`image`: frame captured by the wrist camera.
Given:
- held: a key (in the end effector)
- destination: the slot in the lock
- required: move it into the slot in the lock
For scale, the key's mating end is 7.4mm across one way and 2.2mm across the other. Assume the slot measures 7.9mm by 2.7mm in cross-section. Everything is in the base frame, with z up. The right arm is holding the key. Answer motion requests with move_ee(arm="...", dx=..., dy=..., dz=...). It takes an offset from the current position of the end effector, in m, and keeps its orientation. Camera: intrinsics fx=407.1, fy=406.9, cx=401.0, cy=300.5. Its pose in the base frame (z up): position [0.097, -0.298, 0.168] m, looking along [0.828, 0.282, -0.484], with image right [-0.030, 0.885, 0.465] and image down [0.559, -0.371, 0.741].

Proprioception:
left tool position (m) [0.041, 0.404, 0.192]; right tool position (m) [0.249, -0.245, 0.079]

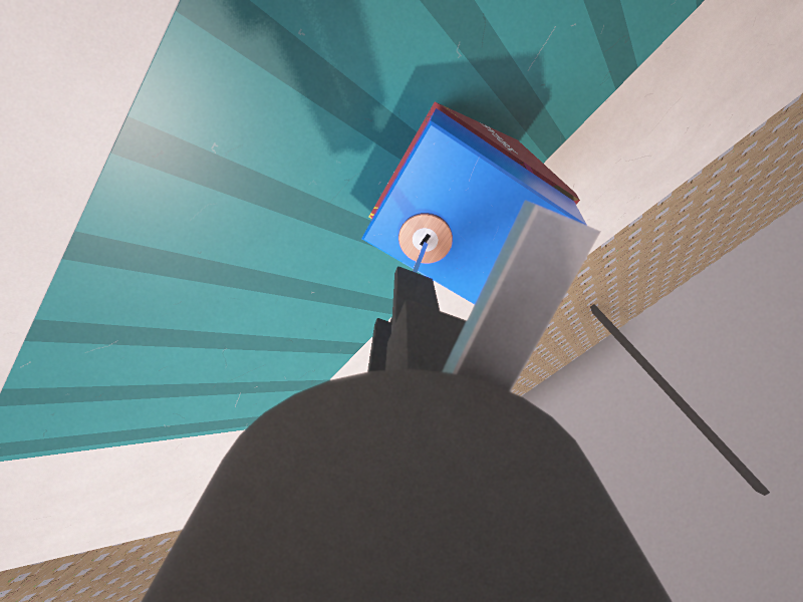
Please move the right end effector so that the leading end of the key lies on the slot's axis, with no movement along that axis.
move_ee(arm="right", dx=0.000, dy=0.000, dz=0.000)
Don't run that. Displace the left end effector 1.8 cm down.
move_ee(arm="left", dx=0.000, dy=0.000, dz=-0.018)
